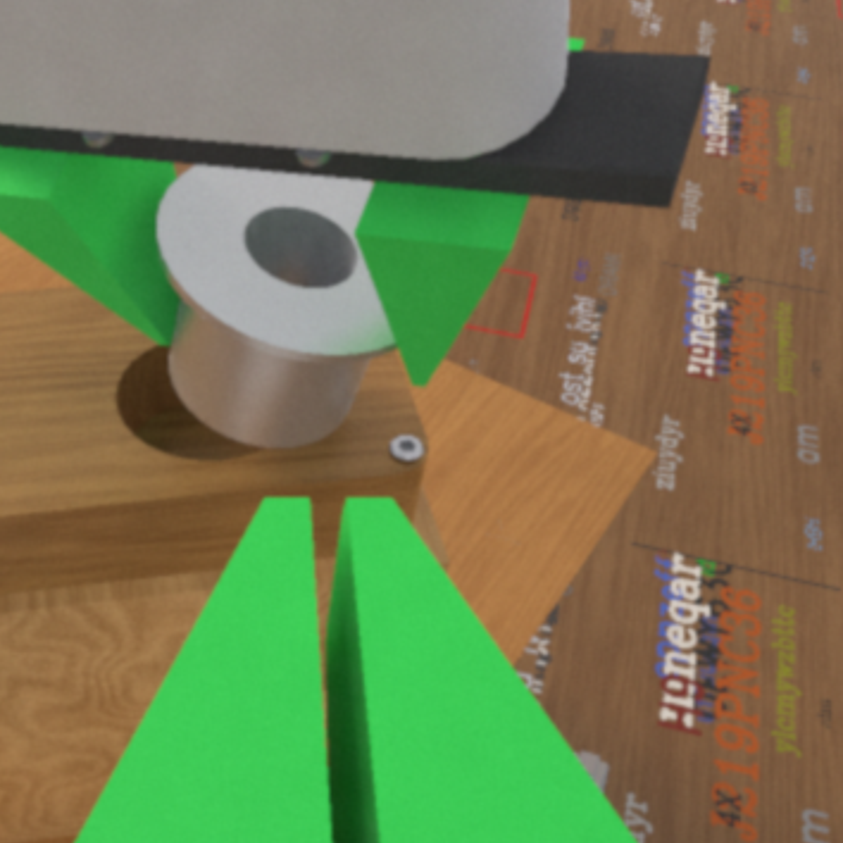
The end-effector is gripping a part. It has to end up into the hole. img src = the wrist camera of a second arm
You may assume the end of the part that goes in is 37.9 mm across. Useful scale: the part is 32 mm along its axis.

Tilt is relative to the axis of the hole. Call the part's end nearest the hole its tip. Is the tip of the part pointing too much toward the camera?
No
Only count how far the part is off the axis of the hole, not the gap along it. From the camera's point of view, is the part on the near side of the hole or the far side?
The near side.
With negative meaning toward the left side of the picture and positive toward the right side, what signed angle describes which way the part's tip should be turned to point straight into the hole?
+11°
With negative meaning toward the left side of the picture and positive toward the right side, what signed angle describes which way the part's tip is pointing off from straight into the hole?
-11°
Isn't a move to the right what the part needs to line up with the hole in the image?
No
